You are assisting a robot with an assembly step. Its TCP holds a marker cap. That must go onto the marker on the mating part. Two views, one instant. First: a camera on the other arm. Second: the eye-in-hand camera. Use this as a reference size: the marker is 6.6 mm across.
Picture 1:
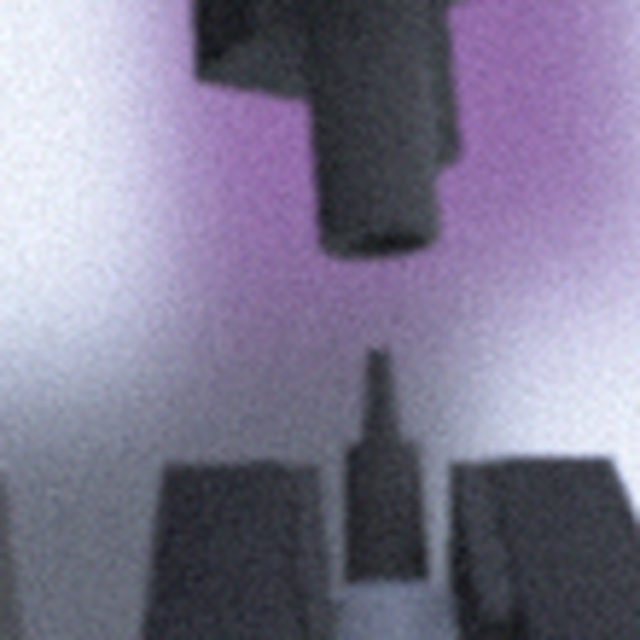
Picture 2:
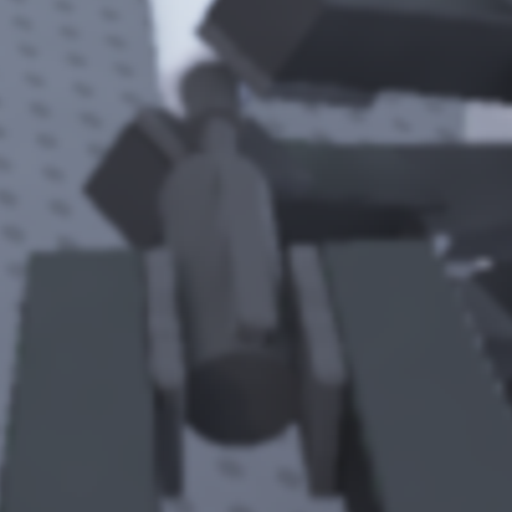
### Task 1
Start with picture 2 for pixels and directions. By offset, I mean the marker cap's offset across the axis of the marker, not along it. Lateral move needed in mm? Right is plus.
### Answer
1.2 mm

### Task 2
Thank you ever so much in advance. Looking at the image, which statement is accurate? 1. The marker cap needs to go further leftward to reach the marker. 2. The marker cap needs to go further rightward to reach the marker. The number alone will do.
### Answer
2

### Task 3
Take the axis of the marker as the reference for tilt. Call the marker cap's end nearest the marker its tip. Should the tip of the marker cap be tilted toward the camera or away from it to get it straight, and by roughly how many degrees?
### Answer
Away from the camera, 3°

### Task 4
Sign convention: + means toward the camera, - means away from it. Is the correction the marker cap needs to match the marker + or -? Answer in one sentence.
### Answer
The correction is -.
